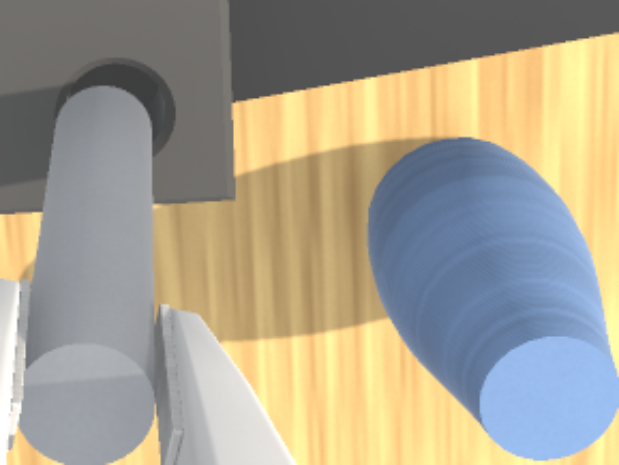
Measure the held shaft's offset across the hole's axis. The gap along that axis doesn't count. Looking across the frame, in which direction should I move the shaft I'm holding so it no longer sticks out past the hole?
To the right.

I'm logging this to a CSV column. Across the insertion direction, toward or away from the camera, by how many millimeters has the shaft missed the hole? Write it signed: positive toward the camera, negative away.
-1.5

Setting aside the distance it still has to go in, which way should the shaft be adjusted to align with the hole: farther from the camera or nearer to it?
Nearer

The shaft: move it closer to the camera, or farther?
Closer

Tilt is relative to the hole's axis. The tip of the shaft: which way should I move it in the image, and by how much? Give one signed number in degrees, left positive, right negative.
2°

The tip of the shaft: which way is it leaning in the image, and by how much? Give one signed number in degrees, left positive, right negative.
-2°
